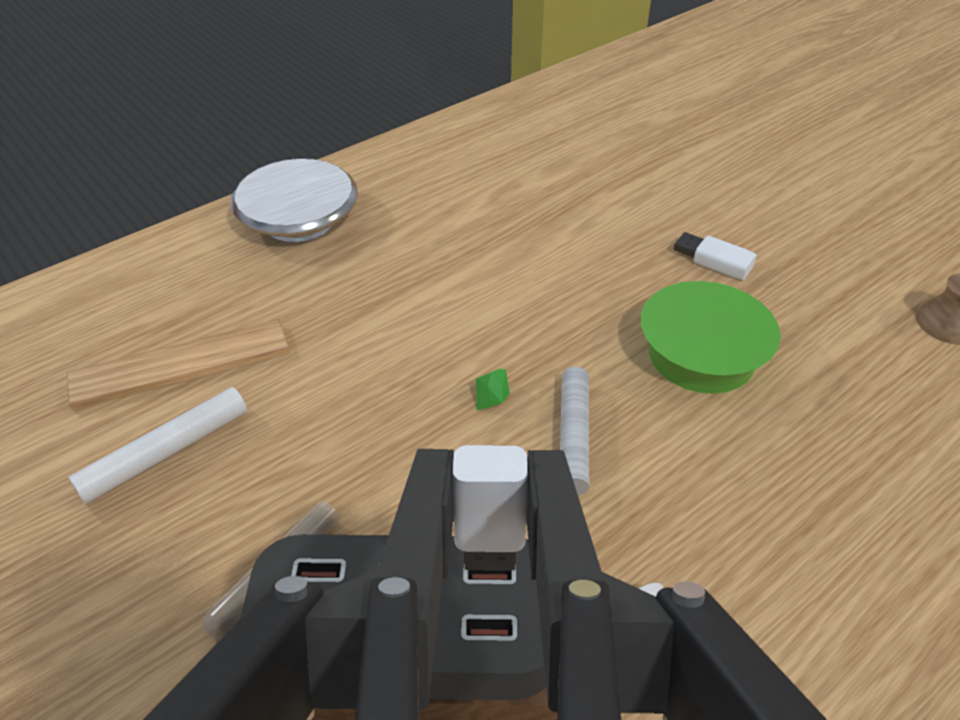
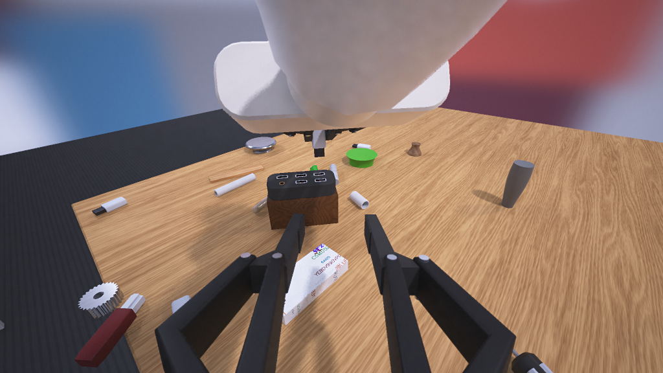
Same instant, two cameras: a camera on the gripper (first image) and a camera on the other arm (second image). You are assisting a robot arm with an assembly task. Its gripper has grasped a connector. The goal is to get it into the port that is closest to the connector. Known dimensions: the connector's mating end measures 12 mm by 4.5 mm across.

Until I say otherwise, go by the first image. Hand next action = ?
It's lined up and straight, so guide it straight in.

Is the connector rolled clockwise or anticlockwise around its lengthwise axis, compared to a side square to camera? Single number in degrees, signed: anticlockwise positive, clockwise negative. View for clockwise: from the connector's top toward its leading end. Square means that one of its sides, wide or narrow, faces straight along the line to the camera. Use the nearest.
0
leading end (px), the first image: (490, 562)
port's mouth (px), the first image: (489, 627)
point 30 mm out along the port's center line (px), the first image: (489, 568)
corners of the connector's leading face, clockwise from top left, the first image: (464, 553), (515, 554), (515, 571), (464, 570)
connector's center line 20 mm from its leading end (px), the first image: (490, 514)
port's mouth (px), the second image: (320, 180)
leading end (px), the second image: (319, 156)
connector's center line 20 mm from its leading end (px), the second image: (318, 140)
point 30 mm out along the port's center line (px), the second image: (319, 158)
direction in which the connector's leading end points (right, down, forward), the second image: [0.02, 0.86, 0.51]
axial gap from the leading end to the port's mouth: 32.3 mm
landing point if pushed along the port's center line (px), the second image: (320, 180)
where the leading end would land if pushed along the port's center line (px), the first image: (489, 626)
